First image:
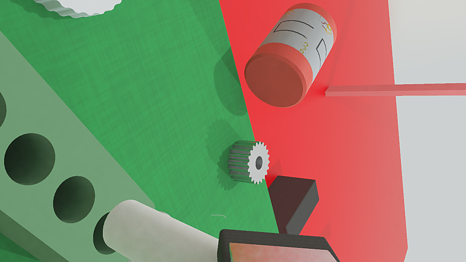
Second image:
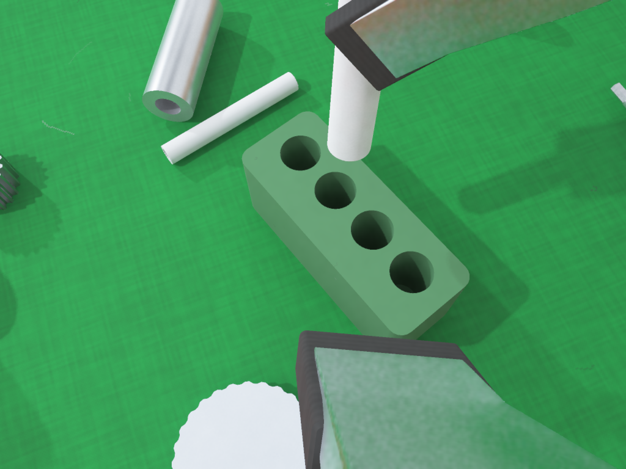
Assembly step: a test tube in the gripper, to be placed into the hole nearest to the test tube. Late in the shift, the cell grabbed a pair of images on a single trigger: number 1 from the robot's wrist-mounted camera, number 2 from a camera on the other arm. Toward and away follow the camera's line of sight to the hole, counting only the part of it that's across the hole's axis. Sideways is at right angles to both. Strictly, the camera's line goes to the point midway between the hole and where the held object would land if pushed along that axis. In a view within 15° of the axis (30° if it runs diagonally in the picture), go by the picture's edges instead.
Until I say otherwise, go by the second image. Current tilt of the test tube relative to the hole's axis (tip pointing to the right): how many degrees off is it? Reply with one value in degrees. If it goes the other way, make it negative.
-1.6

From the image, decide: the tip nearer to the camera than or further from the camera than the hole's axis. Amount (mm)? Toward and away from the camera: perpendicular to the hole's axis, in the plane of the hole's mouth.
2 mm further

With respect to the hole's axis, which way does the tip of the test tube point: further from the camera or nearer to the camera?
nearer

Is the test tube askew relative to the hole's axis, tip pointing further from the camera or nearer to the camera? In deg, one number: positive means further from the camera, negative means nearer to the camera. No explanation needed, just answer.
-9.6

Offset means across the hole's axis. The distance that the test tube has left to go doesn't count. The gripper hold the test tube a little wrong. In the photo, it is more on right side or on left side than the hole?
Right side

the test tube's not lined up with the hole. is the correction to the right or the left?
to the left
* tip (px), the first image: [122, 223]
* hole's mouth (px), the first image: [75, 199]
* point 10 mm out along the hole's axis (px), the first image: [92, 203]
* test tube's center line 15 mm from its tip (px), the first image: [155, 240]
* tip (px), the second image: [348, 146]
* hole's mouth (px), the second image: [335, 190]
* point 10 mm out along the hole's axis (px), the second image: [336, 178]
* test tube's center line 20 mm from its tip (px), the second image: [353, 105]
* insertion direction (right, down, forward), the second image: [0.01, 0.40, 0.92]
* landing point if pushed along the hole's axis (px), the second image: [345, 185]
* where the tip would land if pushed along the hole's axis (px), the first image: [65, 208]

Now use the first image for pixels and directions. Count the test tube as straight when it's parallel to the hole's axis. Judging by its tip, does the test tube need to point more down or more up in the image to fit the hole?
down

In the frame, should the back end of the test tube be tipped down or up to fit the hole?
up
